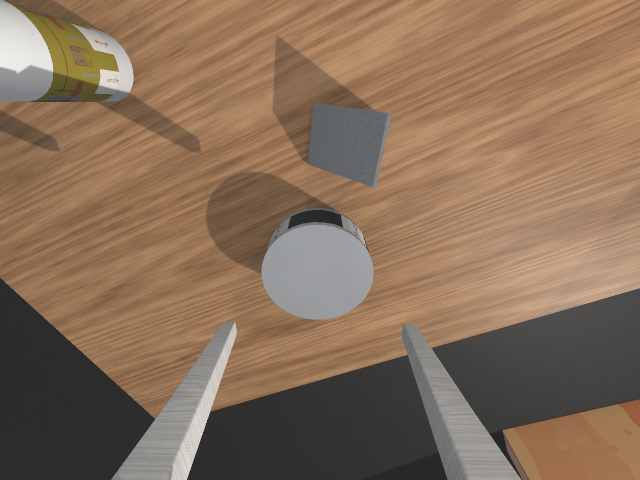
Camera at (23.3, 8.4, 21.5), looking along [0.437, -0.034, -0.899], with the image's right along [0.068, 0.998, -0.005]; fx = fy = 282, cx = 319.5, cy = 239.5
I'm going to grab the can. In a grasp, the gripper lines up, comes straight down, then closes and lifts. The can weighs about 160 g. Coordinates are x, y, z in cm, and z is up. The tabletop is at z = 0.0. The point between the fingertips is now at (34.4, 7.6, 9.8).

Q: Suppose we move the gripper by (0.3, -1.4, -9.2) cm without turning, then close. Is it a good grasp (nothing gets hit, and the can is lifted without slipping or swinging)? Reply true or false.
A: false

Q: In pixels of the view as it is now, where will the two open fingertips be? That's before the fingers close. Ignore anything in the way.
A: (249, 253) and (356, 254)

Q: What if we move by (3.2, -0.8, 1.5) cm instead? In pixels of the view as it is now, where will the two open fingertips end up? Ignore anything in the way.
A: (226, 392) and (391, 393)

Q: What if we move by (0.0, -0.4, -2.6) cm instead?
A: (241, 298) and (385, 299)

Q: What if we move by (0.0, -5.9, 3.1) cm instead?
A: (89, 383) and (289, 385)

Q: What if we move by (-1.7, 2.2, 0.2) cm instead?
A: (270, 302) and (447, 304)
